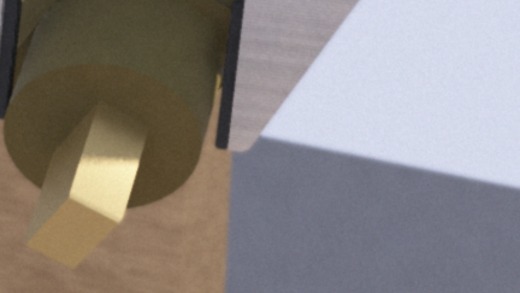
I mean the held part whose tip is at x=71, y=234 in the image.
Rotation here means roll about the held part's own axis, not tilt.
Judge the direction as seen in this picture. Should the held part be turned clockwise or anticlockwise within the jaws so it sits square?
anticlockwise
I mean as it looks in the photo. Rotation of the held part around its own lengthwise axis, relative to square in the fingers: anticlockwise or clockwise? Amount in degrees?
clockwise, 28°
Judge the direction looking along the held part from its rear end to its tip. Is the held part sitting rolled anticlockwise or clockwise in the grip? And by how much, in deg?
anticlockwise, 28°
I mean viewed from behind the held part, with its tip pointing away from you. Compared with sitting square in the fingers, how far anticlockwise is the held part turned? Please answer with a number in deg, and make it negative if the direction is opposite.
28
